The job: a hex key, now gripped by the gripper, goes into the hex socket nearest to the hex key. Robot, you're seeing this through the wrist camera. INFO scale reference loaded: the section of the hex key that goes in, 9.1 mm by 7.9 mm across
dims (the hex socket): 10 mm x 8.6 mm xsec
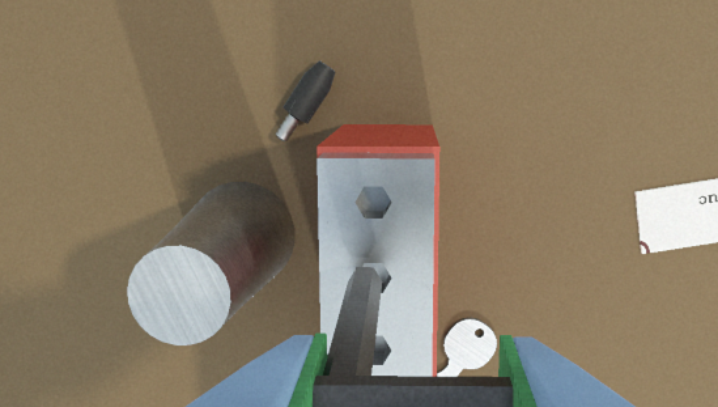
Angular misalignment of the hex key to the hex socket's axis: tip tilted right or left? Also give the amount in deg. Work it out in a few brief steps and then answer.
Tip at [365, 281]
50 mm back along its center line: [353, 341]
If it were straight, that would be at [351, 340]
The difference has a component of 1.7 px right
At about 4.8 px/mm, that's 1.7 / 4.8 = 0.4 mm
Its tail end leans asin(0.4 / 50) = 0° that way
=> 0°
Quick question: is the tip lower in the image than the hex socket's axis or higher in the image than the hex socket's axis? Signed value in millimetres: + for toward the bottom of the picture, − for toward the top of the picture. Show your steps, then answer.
Tip at [365, 281], hex socket at [373, 278]
Gap along the axis ≈ 7.6 mm
Pushed straight in, it lands at [366, 274]
Its miss has a component of 3.7 px toward the top of the picture
Scale that way ≈ 3.53 px/mm
Offset = 3.7 / 3.53 = 1.0 mm
=> -1.0
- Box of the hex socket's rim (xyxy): [356, 262, 390, 293]
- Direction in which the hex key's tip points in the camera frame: [0.01, -0.24, 0.97]
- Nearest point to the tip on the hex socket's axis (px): [372, 285]
